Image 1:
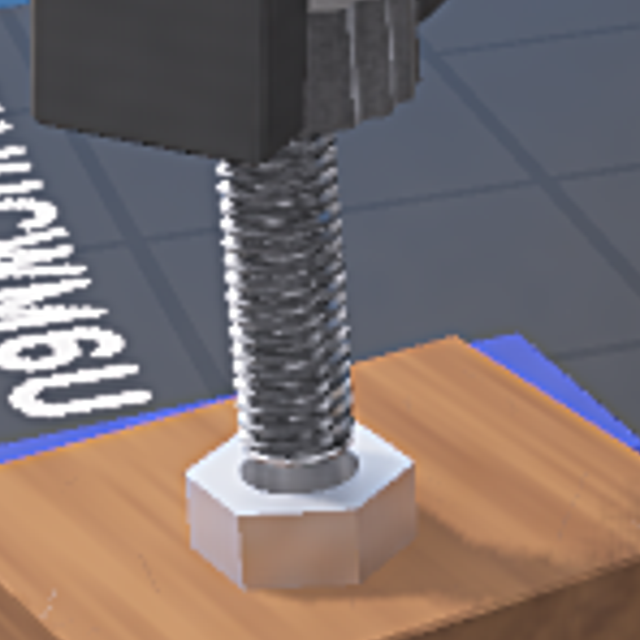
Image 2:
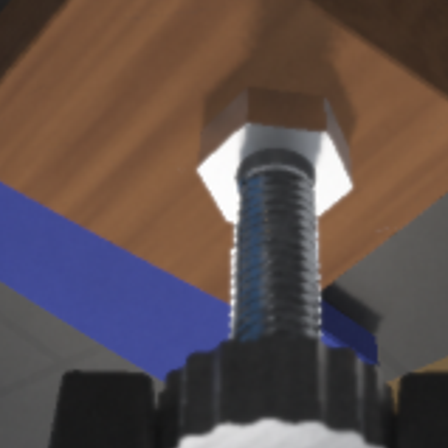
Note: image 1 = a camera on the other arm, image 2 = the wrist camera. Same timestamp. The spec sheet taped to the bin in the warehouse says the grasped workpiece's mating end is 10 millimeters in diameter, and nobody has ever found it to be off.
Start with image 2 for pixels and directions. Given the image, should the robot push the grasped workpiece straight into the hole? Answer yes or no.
Yes. It's lined up and straight, so slide it straight in.

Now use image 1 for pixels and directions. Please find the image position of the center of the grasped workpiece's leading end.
(297, 443)

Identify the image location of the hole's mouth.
(299, 467)

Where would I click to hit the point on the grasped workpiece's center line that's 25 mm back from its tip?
(277, 167)

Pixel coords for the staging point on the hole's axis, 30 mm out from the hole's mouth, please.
(275, 136)

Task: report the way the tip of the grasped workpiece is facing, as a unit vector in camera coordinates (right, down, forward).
[0.04, 0.91, 0.40]

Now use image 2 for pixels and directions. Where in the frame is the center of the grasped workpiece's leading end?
(275, 191)

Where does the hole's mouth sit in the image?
(275, 178)

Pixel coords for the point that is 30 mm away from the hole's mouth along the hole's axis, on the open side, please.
(275, 373)

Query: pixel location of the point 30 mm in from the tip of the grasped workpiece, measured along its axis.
(275, 391)

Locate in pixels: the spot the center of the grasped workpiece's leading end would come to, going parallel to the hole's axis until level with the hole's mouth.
(275, 178)

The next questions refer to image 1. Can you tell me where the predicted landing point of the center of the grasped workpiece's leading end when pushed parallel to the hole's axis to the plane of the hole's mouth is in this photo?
(299, 467)
